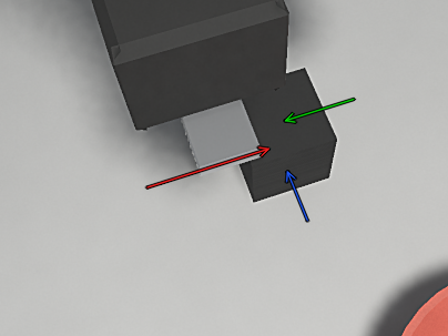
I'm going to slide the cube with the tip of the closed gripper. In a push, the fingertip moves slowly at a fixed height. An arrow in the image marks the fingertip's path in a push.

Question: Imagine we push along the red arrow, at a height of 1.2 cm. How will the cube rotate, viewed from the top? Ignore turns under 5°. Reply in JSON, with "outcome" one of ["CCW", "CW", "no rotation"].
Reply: {"outcome": "no rotation"}
